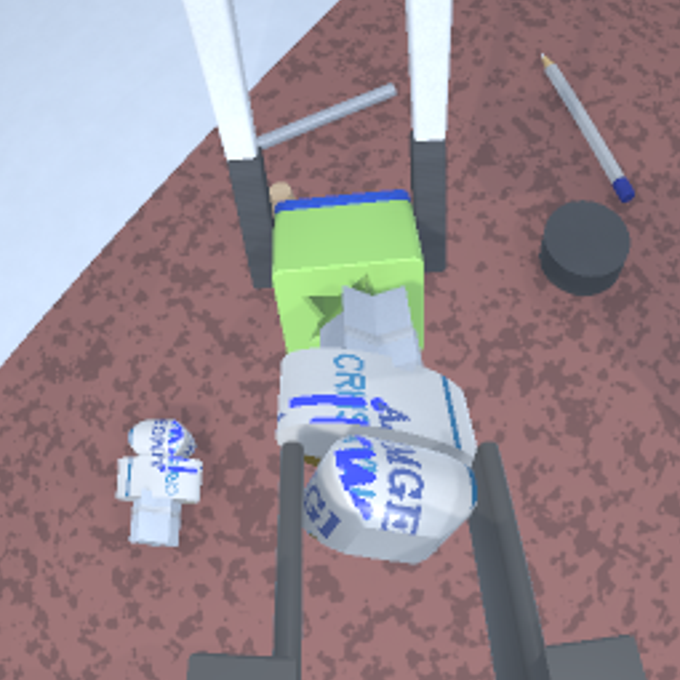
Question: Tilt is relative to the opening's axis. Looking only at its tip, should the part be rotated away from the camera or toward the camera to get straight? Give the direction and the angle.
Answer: Toward the camera, 5°
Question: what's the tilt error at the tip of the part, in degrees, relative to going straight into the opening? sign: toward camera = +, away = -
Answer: -5°
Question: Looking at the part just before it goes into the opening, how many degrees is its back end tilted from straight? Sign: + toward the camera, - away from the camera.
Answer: +5°
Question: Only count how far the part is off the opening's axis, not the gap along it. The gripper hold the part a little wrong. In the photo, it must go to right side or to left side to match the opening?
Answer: Left side
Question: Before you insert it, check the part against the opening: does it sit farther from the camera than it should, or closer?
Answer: Closer
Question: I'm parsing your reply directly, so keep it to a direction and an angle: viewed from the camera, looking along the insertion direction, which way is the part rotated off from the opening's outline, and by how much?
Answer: clockwise 26°
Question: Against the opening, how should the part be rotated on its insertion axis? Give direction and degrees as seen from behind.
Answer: Anticlockwise 26°
